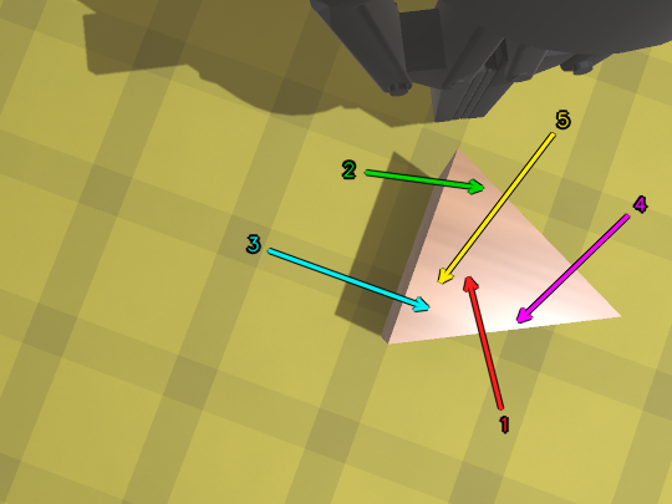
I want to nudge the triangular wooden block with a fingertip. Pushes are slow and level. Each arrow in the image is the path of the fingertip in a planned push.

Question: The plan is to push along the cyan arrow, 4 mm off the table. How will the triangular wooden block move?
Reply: It slides, and turns counterclockwise by about 35° (seen from above).
